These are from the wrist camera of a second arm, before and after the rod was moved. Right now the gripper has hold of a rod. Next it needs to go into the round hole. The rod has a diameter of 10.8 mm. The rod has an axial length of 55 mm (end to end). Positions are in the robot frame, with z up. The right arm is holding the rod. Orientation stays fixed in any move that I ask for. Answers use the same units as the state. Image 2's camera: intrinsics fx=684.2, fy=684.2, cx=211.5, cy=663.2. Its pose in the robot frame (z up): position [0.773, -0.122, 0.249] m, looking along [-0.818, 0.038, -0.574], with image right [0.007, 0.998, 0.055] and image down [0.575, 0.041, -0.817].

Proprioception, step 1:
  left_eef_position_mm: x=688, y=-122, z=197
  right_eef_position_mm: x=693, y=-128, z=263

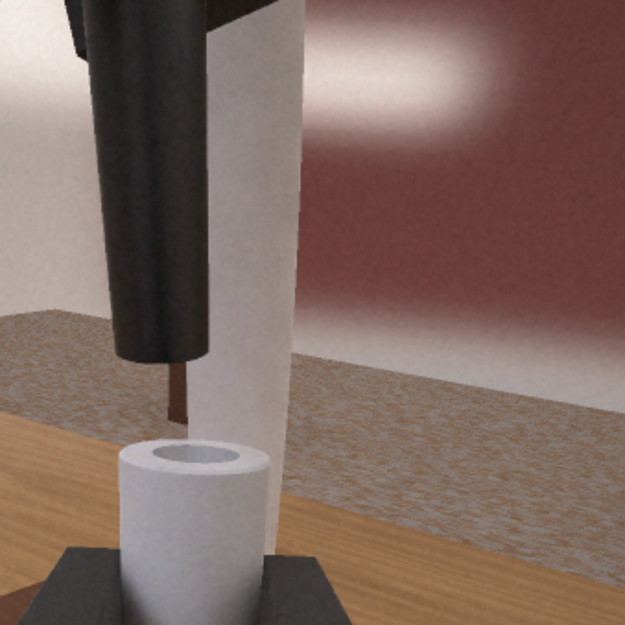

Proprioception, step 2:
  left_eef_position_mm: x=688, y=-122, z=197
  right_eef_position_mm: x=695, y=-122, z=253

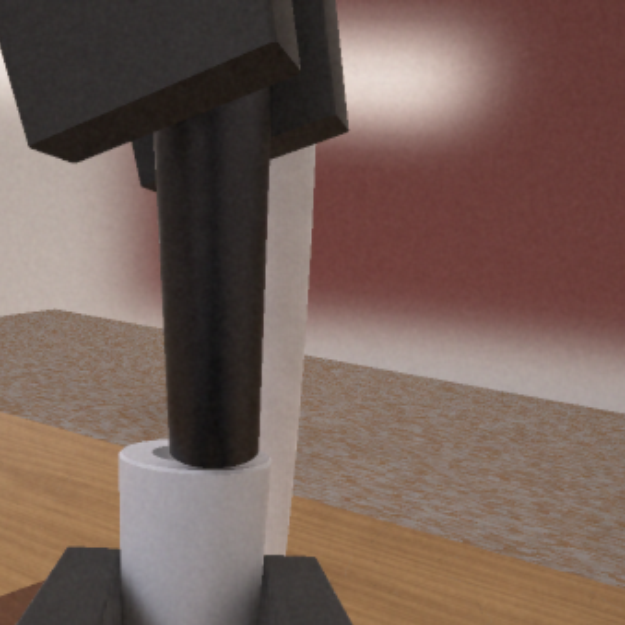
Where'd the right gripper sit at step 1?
x=693, y=-128, z=263

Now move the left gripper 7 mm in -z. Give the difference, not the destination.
x=0, y=0, z=-7
